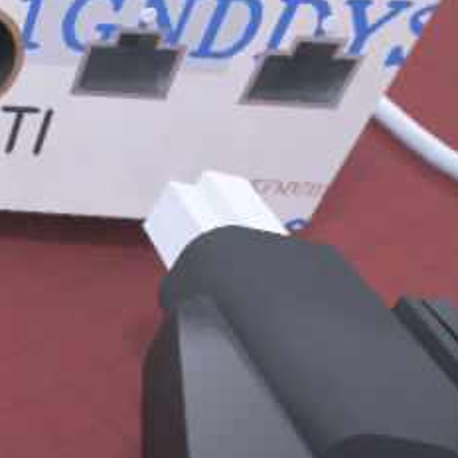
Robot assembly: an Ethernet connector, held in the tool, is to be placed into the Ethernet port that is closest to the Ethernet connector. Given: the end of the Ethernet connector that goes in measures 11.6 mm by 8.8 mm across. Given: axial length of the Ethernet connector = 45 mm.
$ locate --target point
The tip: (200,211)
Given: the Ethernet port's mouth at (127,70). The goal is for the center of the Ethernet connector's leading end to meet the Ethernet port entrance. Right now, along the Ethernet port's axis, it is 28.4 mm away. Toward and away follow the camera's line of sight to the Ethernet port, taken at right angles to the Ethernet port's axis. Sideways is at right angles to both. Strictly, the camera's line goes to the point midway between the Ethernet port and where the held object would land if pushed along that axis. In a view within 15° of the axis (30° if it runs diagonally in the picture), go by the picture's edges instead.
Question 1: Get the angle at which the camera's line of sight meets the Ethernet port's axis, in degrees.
34 degrees

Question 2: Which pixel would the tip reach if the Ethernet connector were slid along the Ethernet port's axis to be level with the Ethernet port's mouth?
(141,95)

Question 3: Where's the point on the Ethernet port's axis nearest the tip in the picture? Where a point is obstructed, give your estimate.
(185,184)

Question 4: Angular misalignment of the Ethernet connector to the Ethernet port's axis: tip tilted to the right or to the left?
left

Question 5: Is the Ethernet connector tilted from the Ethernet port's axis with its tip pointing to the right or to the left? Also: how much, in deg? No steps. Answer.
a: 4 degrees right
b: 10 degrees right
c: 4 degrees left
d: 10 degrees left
c

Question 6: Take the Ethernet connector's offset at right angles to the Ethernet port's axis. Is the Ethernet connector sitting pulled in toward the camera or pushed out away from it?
Pushed out away from the camera, 5 mm.

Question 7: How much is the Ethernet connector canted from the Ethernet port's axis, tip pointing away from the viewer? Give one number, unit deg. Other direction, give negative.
4

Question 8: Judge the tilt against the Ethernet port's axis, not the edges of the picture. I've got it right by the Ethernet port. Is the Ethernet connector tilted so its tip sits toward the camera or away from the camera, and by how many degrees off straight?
Tip away from the camera, 4°

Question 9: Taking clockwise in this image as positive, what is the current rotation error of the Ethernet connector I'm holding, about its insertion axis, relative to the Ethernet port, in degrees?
+9°

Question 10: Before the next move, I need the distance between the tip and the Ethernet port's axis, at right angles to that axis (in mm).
5 mm
